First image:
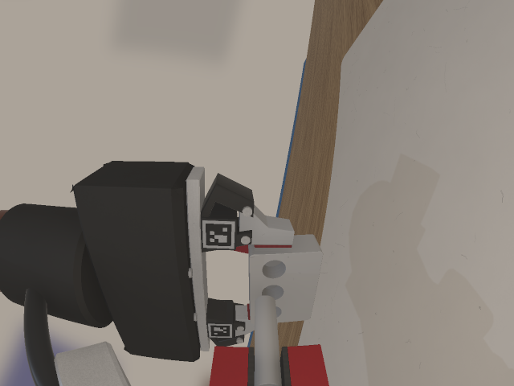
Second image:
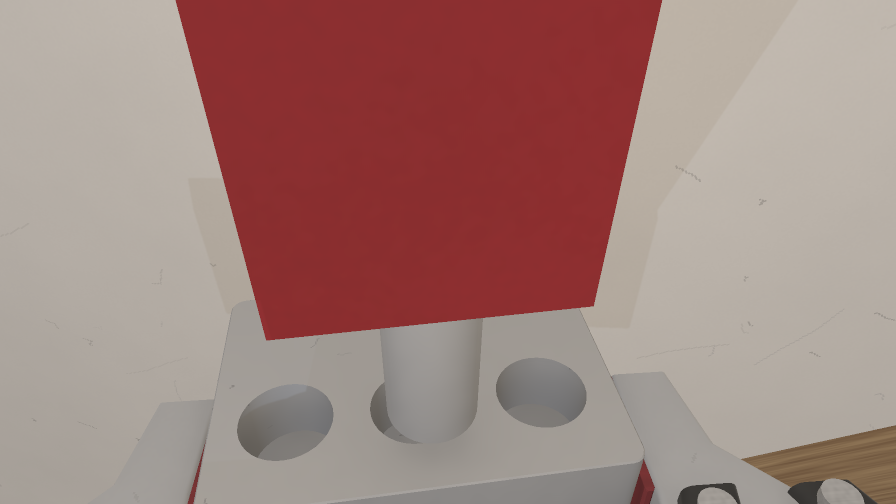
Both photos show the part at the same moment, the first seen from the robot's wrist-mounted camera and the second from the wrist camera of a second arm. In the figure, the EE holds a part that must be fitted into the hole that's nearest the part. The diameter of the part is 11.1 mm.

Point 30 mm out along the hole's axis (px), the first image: (279, 336)
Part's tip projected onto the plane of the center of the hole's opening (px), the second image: (432, 431)
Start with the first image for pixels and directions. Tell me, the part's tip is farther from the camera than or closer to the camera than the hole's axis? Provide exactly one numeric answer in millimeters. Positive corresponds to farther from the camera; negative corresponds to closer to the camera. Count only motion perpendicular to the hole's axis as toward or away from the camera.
1.0
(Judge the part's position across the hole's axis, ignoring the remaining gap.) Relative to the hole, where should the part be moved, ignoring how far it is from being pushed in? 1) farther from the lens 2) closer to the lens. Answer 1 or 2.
2
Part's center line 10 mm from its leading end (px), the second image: (431, 349)
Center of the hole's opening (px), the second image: (416, 405)
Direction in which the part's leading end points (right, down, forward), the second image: [-0.01, 0.76, 0.65]
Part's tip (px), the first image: (265, 302)
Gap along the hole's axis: 5.4 mm
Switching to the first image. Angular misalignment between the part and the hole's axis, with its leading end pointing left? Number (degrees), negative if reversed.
-4
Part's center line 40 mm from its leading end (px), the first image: (267, 366)
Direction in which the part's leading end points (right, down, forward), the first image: [0.00, -0.37, 0.93]
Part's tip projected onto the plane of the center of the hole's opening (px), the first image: (264, 295)
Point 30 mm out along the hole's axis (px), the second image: (406, 216)
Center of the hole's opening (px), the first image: (272, 292)
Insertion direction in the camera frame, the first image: [-0.06, -0.37, 0.93]
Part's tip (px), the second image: (432, 403)
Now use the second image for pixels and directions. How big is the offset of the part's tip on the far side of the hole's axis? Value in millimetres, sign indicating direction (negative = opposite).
-4.4
